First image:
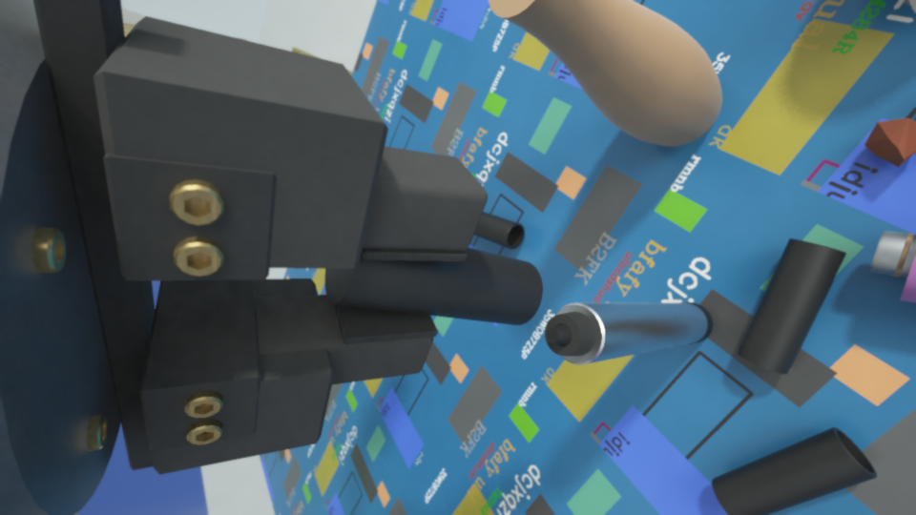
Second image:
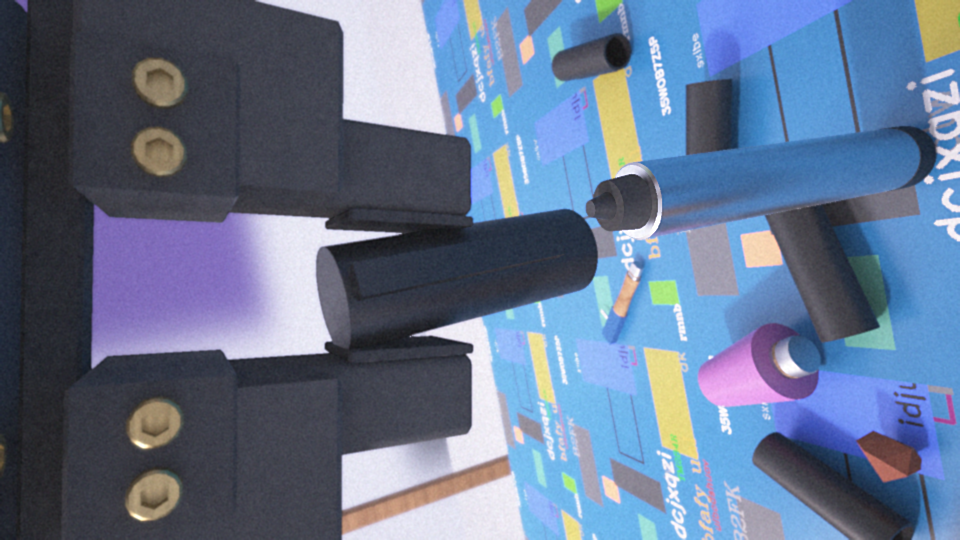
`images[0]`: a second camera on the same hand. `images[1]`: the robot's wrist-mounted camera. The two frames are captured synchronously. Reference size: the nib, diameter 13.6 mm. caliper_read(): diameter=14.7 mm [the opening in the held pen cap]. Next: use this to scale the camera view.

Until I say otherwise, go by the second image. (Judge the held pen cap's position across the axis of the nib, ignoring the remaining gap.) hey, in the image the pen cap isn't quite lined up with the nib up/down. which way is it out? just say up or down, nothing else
down
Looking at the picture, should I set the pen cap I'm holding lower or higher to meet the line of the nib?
higher
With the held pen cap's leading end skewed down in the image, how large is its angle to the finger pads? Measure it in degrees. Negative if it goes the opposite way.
-11
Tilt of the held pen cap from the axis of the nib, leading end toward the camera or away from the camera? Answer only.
away
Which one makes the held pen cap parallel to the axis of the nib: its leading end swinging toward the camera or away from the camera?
toward
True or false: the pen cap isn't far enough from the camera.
True
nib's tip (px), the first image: (552, 335)
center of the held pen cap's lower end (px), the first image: (519, 292)
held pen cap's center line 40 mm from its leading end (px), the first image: (385, 269)
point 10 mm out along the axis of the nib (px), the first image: (531, 337)
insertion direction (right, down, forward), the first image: [0.73, 0.07, 0.68]
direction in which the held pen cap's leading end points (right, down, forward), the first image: [0.80, 0.17, 0.57]
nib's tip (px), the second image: (590, 209)
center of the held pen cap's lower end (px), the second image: (568, 250)
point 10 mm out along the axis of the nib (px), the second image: (553, 215)
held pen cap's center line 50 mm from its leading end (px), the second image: (333, 299)
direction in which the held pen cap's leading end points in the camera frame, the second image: [0.85, -0.18, 0.50]
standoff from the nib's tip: 12.9 mm
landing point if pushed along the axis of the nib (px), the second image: (619, 240)
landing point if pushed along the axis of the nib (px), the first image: (546, 293)
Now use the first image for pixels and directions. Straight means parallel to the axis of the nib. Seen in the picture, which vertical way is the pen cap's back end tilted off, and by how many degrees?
Up, 7°
